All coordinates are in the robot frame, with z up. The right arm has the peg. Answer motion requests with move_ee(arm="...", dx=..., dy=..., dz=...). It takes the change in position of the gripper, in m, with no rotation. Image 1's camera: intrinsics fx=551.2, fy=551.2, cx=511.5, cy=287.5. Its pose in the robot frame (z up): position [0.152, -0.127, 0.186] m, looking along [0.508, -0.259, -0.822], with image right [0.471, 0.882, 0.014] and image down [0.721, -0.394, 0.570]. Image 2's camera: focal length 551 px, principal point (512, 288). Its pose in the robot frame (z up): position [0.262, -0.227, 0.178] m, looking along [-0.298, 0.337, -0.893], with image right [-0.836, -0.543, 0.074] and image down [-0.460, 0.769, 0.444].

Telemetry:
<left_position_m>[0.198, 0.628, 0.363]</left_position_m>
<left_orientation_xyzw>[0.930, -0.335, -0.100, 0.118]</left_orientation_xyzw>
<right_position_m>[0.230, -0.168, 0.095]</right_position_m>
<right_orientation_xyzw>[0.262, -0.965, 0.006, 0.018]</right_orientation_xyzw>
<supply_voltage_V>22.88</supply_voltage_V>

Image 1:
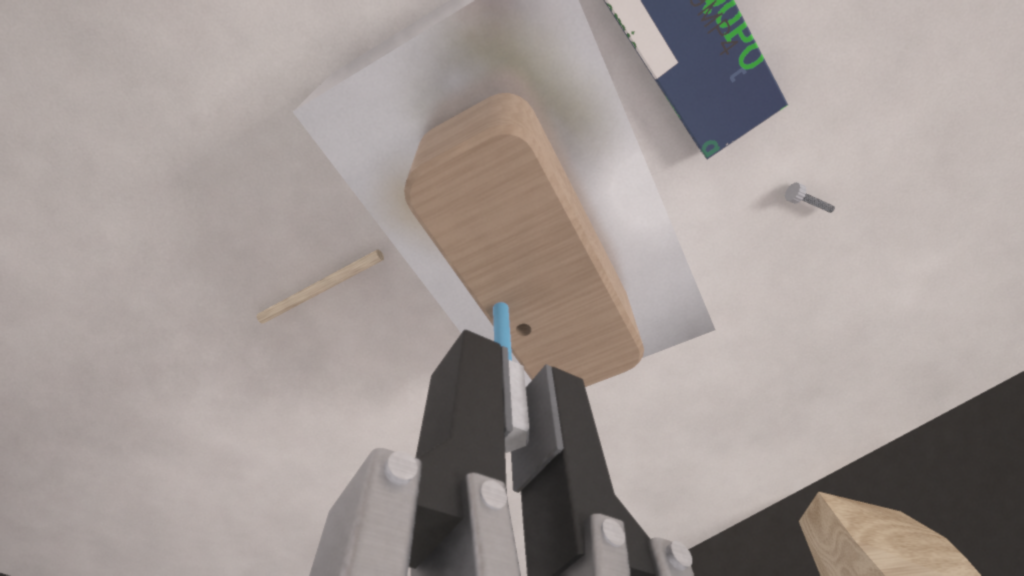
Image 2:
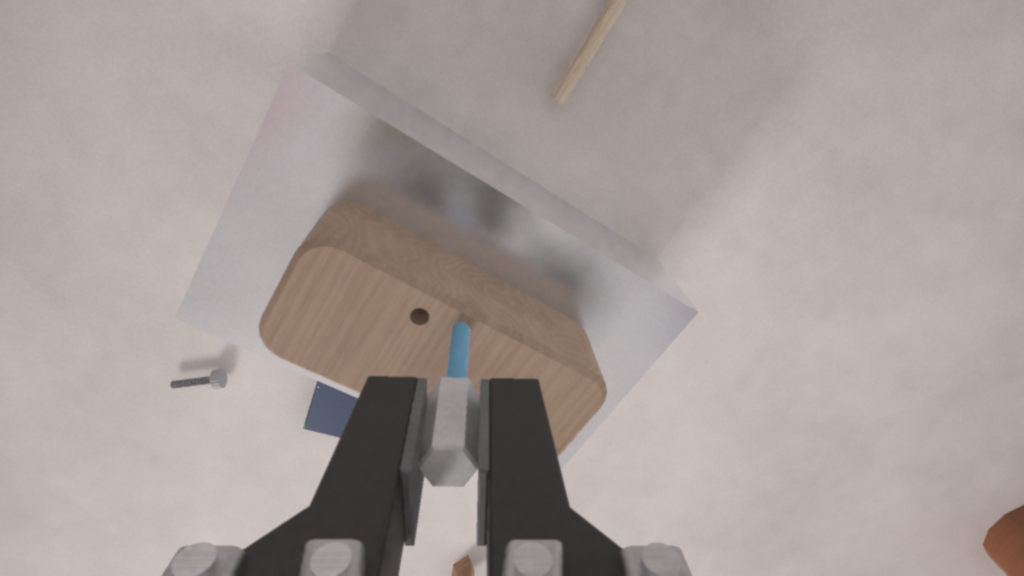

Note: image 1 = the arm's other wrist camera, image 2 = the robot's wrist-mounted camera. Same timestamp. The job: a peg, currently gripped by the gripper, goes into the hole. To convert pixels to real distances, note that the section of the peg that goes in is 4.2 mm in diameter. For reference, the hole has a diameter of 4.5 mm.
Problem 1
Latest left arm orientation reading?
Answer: [0.930, -0.335, -0.100, 0.118]

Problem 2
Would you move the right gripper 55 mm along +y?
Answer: move_ee(arm="right", dx=0.000, dy=0.055, dz=0.000)
